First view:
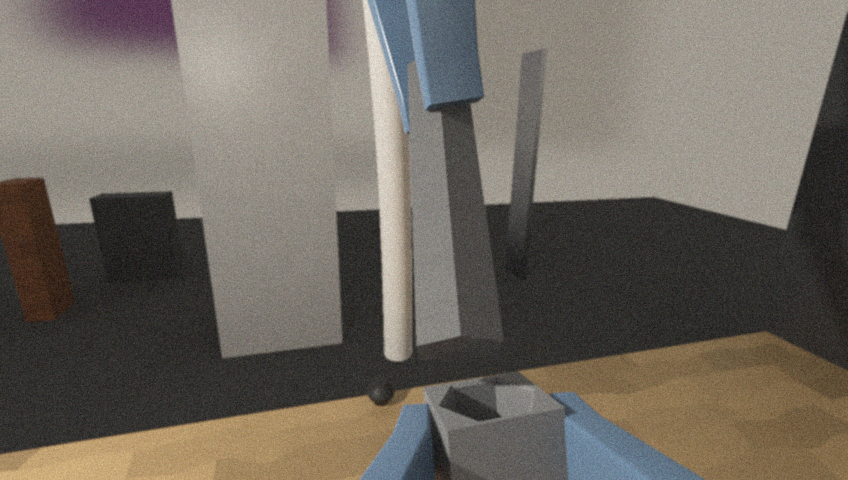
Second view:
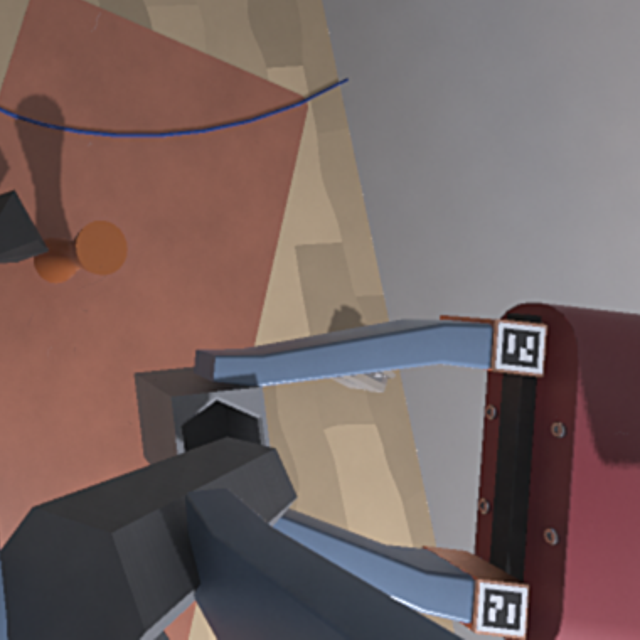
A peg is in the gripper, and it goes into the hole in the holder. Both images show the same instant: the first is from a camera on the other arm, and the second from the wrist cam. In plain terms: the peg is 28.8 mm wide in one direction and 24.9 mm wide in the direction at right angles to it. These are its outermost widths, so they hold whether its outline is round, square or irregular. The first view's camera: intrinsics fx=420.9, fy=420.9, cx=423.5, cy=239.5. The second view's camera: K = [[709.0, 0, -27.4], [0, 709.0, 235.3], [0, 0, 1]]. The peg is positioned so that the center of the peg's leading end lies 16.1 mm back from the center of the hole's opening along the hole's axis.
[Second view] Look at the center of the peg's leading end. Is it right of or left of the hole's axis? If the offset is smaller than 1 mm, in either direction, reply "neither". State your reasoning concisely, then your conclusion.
Tip at (246, 483), hole at (223, 444)
Gap along the axis ≈ 16.1 mm
Pushed straight in, it lands at (228, 469)
Its miss has a component of 4.9 px right
Scale that way ≈ 3.07 px/mm
Offset = 4.9 / 3.07 = 1.6 mm
Final answer: Right
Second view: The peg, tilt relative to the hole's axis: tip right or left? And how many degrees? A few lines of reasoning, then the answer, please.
Tip at (246, 483)
50 mm back along its center line: (197, 514)
If it were straight, that would be at (325, 546)
The difference has a component of 114.0 px left
At about 4.19 px/mm, that's 114.0 / 4.19 = 27.2 mm
Its tail end leans asin(27.2 / 50) = 33° that way, so its tip points right
Final answer: 33° right
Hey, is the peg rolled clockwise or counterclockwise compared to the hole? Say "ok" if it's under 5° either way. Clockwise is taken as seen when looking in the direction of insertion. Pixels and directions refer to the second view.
Counterclockwise
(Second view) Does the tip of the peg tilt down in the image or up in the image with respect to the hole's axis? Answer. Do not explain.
Down
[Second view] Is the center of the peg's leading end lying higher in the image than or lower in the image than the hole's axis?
Lower
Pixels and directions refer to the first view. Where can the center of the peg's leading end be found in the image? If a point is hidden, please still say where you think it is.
(459, 350)
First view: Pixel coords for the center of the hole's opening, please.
(487, 396)
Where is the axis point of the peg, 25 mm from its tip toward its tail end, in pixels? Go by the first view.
(453, 275)
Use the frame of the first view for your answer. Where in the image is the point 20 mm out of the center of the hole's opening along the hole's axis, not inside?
(482, 333)
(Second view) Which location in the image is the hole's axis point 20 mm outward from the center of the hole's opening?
(245, 460)
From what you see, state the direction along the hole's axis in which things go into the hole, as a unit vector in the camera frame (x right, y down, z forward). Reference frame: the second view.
[0.02, 0.06, 1.00]
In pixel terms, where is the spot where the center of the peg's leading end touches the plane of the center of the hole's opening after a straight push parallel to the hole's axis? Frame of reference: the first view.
(463, 402)
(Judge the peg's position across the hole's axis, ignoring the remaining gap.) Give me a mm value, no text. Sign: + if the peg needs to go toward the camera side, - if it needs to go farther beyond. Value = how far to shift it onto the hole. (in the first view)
-3.1
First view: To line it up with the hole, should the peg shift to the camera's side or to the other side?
the other side
